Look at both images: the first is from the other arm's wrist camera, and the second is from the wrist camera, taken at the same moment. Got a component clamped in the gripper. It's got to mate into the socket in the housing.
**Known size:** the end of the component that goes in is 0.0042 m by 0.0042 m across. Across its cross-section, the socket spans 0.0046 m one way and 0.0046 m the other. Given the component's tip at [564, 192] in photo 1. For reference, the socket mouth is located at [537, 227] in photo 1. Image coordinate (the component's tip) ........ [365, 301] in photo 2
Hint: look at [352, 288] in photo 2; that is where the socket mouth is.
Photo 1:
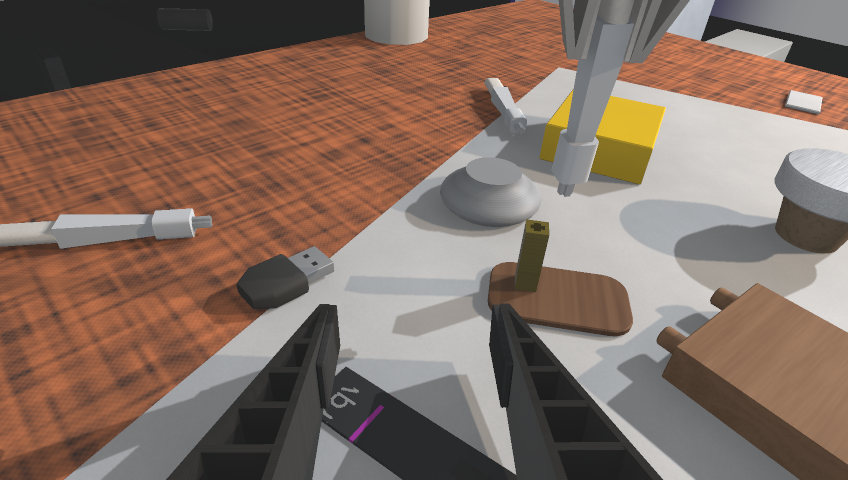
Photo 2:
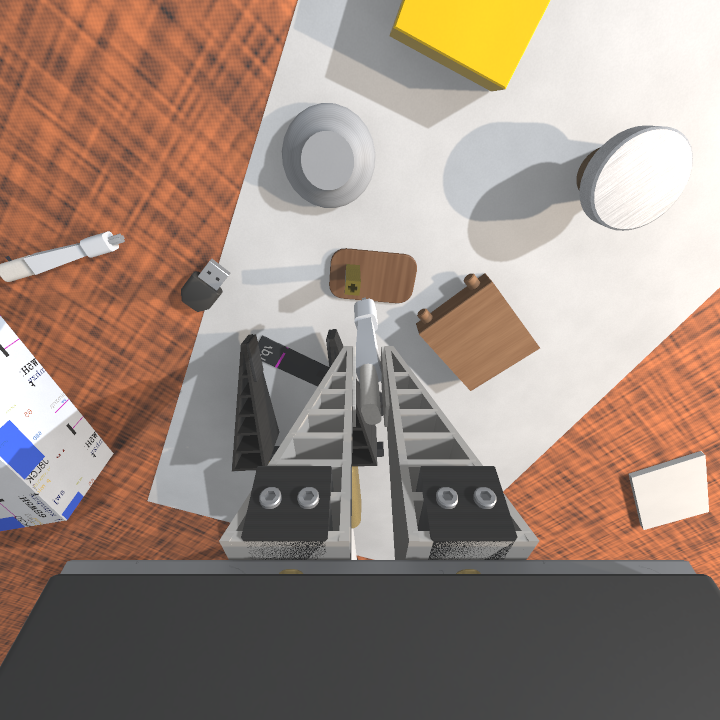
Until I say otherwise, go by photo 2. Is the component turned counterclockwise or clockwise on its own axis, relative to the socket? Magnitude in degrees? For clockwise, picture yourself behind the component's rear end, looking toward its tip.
Can't tell exactly from this view: probably between 8.0 degrees counterclockwise and 37.0 degrees counterclockwise. A closer look or another angle would help.

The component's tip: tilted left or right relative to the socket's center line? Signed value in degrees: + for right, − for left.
0.4

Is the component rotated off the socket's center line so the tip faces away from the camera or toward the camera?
toward

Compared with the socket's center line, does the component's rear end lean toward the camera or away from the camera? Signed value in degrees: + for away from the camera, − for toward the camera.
5.1

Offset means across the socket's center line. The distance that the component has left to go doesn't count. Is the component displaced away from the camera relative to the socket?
Yes

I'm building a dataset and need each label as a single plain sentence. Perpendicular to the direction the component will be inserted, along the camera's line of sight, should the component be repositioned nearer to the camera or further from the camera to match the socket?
It should be repositioned nearer to the camera.

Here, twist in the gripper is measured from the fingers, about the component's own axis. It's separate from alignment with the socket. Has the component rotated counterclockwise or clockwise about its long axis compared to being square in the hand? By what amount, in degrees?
Can't tell exactly from this view: probably between 7.0 degrees clockwise and 22.0 degrees counterclockwise. A closer look or another angle would help.

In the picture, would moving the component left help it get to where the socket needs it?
Yes

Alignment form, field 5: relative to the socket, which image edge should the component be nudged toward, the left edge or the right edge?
Left edge
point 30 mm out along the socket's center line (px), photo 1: [556, 142]
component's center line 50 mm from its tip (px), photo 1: [609, 25]
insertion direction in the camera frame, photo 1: [-0.05, 0.80, 0.60]
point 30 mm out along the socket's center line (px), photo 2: [353, 315]
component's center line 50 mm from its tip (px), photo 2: [368, 370]
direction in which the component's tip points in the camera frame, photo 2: [-0.01, -0.61, 0.79]
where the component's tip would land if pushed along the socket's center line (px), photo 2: [364, 289]
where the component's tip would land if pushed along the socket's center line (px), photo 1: [555, 229]
